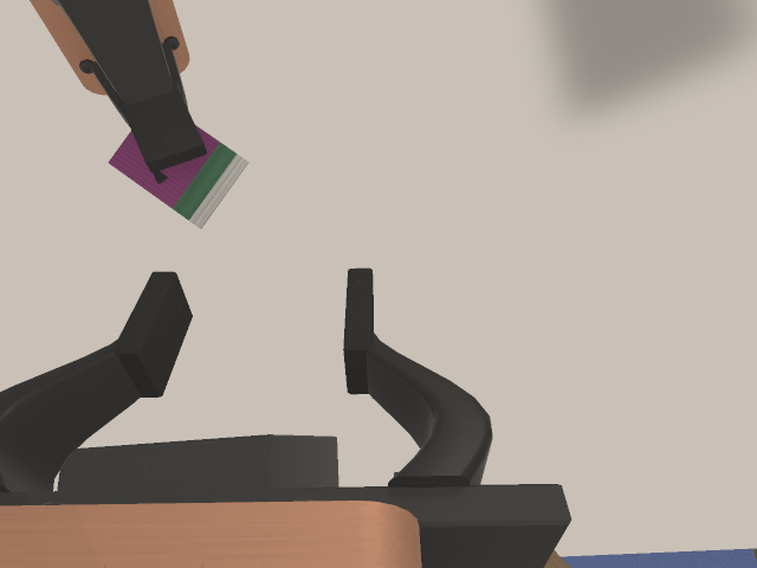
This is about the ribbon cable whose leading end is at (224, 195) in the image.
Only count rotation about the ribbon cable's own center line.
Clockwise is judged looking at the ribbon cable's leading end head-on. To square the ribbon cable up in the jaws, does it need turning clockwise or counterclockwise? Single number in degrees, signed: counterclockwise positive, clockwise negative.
-18
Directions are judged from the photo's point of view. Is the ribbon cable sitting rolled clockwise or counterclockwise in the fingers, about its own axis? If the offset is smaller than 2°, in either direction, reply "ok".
counterclockwise
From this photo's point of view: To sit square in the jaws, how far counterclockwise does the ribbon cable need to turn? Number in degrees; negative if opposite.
-18
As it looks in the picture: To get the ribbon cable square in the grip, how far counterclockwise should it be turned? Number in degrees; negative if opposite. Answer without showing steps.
-18
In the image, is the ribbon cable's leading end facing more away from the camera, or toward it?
toward
